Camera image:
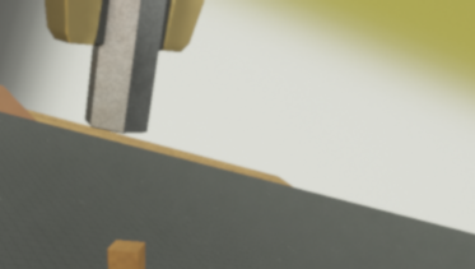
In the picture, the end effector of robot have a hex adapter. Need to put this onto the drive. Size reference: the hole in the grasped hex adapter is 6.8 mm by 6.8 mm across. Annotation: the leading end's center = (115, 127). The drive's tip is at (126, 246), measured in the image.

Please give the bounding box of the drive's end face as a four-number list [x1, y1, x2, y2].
[106, 240, 145, 252]
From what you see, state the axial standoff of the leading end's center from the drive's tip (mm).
22
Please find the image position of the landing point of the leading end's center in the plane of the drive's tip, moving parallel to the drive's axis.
(117, 232)
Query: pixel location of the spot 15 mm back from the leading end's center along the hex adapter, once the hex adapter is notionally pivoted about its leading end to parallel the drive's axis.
(113, 47)
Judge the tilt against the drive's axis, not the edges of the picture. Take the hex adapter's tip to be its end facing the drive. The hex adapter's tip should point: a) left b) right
b
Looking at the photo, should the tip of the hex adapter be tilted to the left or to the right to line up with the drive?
To the right.
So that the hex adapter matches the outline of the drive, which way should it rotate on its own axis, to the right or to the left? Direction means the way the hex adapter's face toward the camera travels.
left
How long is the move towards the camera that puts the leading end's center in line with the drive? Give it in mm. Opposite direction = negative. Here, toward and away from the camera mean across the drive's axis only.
9
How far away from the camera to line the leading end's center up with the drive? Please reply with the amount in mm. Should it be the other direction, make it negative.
-9
